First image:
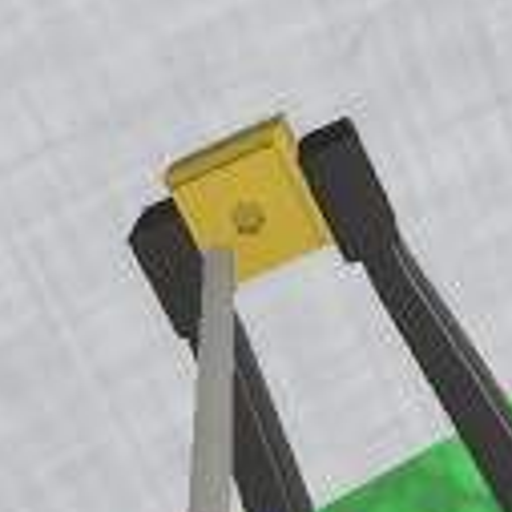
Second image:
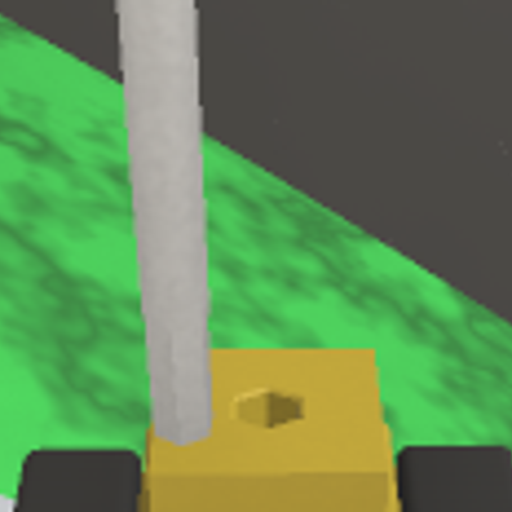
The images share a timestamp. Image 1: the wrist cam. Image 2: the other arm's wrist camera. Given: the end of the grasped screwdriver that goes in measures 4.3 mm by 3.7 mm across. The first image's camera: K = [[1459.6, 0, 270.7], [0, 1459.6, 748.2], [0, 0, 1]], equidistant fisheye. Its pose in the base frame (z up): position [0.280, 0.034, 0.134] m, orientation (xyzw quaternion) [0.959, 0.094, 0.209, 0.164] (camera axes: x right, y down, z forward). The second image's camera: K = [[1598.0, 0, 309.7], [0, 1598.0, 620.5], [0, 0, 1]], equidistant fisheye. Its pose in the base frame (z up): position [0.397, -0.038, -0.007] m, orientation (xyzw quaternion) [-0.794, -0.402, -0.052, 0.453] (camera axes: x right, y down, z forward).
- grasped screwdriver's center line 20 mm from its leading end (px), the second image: (167, 180)
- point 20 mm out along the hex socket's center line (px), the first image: (236, 249)
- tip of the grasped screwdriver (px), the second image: (184, 427)
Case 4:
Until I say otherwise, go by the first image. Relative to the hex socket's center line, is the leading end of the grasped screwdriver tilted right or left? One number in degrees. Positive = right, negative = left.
-3
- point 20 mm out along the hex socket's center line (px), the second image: (266, 141)
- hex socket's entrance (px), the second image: (267, 407)
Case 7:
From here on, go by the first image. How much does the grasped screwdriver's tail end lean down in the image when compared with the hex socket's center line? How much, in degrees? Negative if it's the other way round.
9
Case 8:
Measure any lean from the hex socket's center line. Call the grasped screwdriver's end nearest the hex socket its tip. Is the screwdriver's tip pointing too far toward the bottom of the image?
No
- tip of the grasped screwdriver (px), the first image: (219, 256)
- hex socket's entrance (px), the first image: (246, 219)
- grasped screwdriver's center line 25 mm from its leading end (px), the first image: (216, 327)
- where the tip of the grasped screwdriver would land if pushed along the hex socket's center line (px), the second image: (184, 433)
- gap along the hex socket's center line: 0 mm
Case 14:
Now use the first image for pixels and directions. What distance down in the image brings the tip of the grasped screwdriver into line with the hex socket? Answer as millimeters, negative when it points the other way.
-5
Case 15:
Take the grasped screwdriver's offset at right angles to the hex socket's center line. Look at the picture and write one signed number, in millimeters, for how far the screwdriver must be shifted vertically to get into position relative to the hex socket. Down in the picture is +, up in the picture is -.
-5 mm
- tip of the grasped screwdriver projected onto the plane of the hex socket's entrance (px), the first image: (220, 256)
